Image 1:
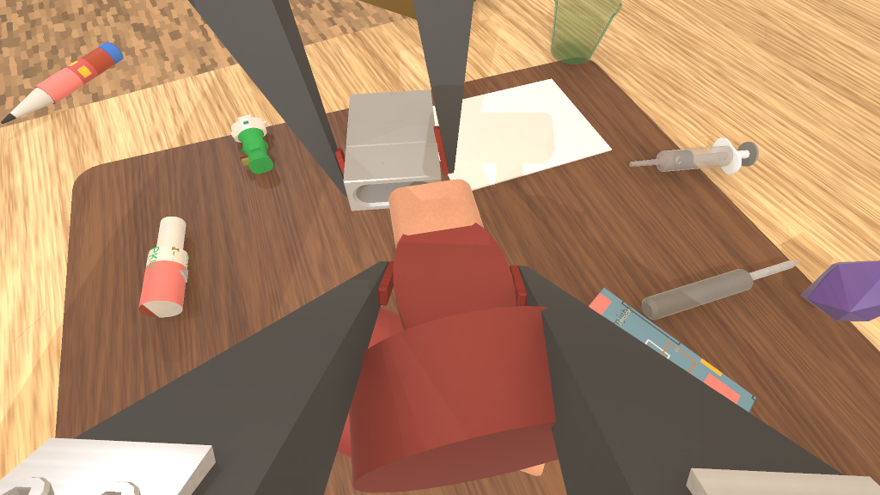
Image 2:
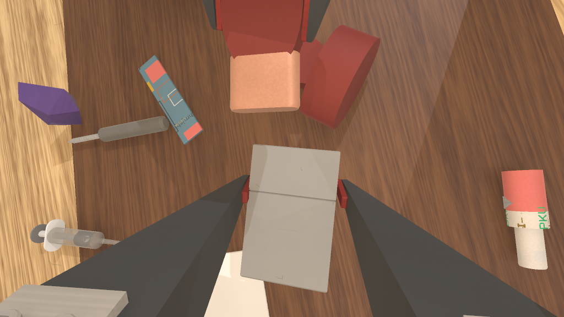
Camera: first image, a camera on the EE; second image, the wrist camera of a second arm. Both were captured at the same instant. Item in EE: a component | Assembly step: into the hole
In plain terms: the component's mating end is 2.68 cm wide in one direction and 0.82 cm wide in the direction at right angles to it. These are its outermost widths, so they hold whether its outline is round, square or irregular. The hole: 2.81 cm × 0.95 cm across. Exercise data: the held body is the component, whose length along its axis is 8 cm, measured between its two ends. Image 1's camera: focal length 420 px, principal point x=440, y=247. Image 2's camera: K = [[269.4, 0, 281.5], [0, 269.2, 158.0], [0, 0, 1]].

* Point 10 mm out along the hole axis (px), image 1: x=395, y=214
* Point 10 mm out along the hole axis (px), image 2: x=300, y=124

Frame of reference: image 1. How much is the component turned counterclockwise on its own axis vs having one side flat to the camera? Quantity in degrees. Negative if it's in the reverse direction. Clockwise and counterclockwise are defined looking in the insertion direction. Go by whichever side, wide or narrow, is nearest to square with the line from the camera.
-7

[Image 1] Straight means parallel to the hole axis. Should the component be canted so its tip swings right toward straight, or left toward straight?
Right

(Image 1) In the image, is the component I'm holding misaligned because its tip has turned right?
No
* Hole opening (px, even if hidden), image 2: x=298, y=148
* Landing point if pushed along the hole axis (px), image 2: x=261, y=143

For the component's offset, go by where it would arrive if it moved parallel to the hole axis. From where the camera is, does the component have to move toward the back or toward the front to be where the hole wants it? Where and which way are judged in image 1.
back

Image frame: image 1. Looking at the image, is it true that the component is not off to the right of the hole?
No
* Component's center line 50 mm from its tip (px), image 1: x=462, y=332
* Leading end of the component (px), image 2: x=264, y=110
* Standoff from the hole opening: 12.7 mm
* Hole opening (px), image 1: x=394, y=194
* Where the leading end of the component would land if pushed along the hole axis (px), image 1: x=426, y=165
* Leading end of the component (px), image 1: x=429, y=192

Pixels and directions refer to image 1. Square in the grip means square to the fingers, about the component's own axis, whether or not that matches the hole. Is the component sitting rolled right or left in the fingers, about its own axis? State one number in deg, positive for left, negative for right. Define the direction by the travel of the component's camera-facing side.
1
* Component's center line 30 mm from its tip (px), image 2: x=264, y=31

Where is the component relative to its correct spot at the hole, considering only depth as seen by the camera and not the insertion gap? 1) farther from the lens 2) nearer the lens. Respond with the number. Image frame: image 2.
2

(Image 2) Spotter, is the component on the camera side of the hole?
Yes
